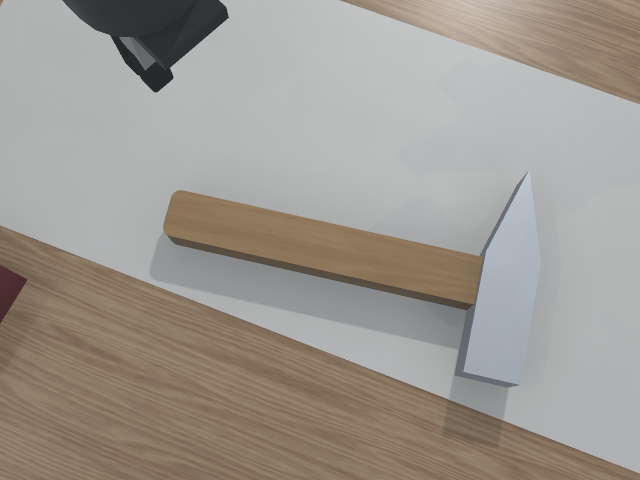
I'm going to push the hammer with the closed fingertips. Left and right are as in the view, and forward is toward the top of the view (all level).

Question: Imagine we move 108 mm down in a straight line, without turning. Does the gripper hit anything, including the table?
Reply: No.
